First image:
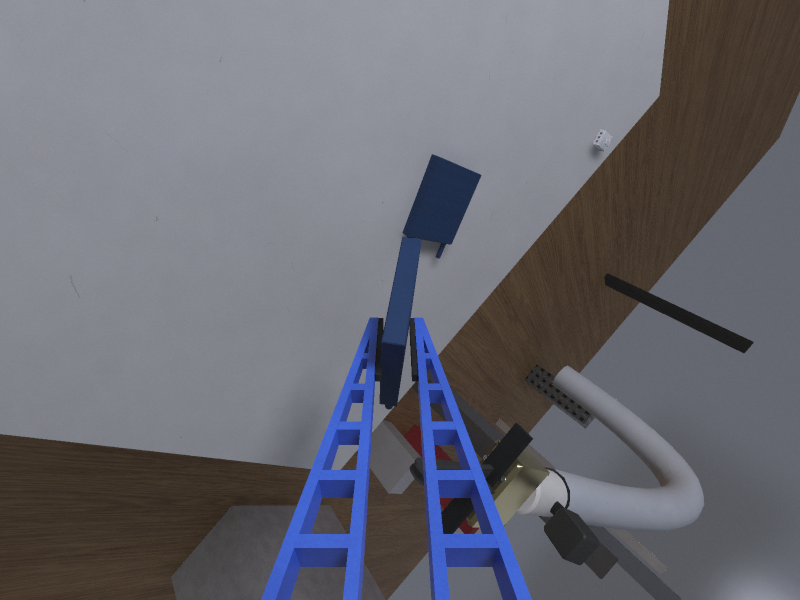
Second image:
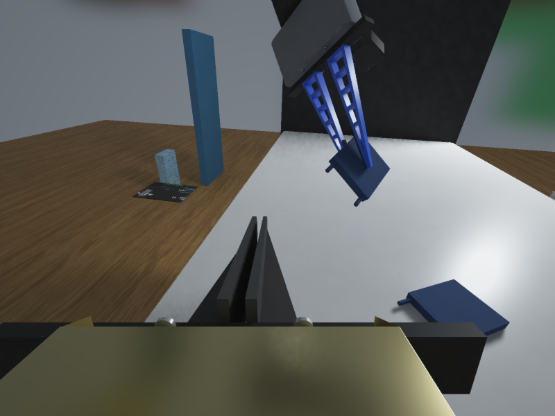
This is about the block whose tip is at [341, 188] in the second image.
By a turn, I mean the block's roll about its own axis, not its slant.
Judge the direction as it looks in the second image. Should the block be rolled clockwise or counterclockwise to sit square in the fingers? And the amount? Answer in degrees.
8.6° clockwise
